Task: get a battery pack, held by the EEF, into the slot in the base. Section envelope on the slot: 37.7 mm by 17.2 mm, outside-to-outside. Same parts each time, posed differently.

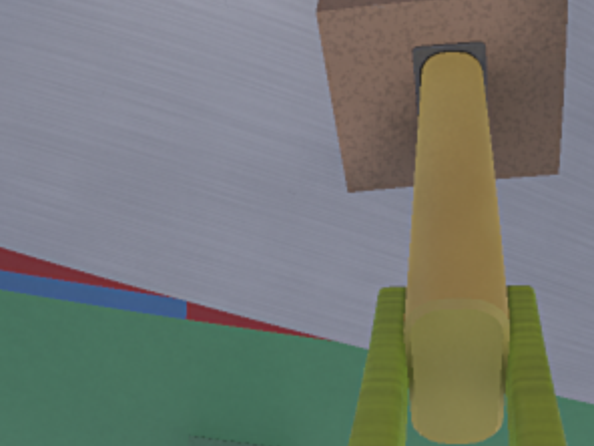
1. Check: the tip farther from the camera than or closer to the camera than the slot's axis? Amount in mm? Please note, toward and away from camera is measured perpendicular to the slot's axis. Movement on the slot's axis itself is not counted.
0 mm

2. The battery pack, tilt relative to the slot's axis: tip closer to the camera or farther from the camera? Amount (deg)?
Farther, 5°

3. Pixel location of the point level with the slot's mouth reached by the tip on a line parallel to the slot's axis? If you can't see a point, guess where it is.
[452, 108]

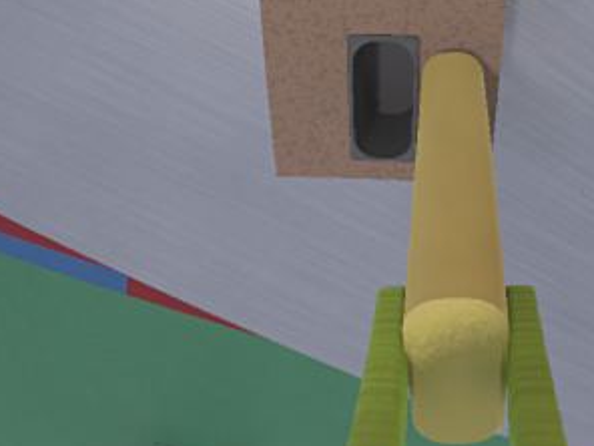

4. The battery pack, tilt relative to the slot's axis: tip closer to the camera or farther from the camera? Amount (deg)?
0°

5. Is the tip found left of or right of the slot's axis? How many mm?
Right, 20 mm

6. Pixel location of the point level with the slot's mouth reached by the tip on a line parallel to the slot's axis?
[454, 107]

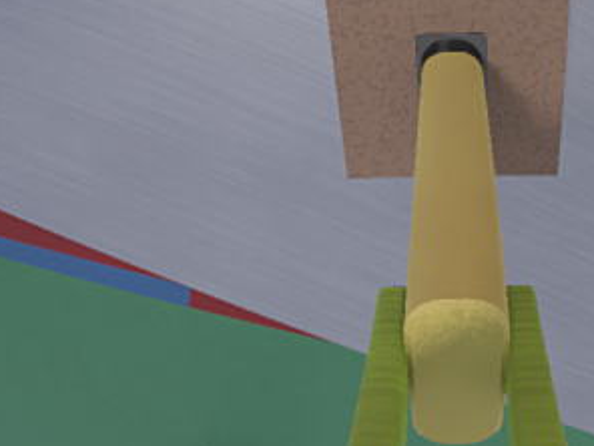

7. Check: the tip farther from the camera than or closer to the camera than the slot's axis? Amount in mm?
0 mm

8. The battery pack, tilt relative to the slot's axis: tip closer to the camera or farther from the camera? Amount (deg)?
0°

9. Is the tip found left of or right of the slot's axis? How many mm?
0 mm

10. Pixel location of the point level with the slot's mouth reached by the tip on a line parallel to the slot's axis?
[452, 100]

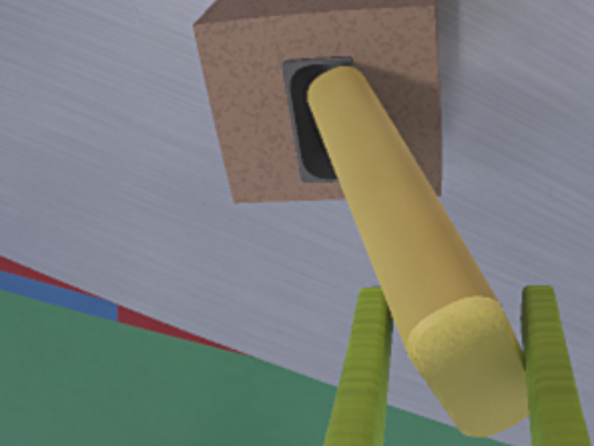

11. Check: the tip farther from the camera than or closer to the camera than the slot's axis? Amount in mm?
Closer, 5 mm

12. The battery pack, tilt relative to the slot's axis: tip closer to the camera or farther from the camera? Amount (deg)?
Farther, 7°

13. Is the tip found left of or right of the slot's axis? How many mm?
Right, 8 mm

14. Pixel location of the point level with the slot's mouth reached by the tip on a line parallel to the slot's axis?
[356, 117]

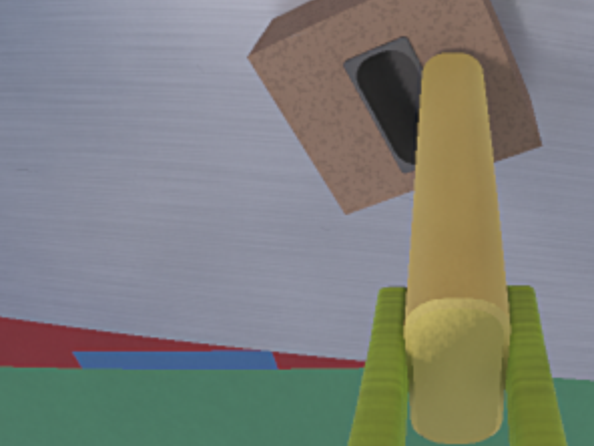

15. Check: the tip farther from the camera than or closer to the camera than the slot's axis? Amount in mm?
Closer, 1 mm

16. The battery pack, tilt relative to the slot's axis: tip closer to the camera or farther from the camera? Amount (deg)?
0°

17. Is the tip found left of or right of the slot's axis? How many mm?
Right, 14 mm

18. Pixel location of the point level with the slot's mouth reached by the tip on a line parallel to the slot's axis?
[453, 108]

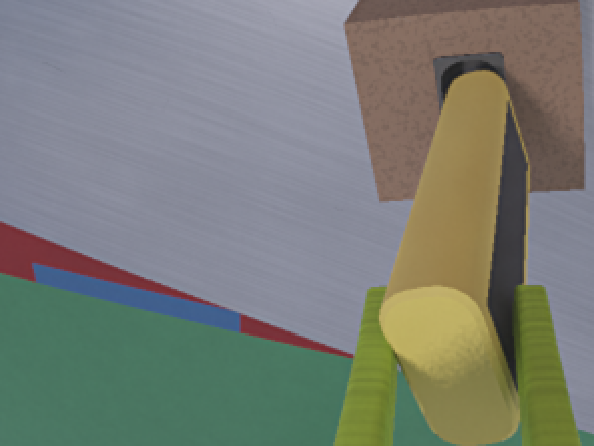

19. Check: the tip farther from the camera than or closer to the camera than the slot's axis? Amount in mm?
Closer, 1 mm

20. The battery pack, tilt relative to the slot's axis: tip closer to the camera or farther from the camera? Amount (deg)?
Farther, 2°

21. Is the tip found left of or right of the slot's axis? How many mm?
Right, 4 mm

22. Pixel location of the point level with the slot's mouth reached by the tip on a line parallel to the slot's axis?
[490, 118]

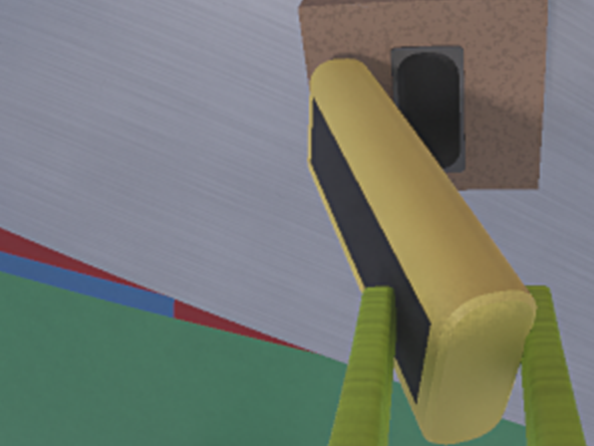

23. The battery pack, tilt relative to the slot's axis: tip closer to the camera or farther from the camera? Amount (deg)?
Farther, 4°

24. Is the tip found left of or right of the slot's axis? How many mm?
Left, 25 mm

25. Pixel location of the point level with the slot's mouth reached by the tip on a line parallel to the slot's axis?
[340, 108]

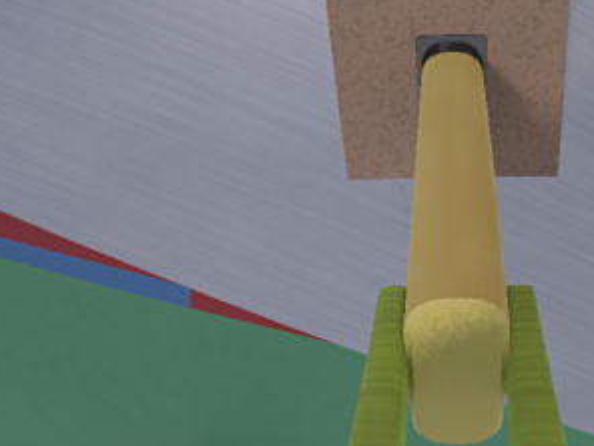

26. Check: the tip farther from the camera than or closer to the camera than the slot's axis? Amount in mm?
0 mm

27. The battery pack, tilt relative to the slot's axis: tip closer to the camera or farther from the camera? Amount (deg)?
0°

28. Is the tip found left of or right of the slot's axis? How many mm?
0 mm

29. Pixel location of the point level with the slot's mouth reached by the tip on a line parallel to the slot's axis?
[452, 101]
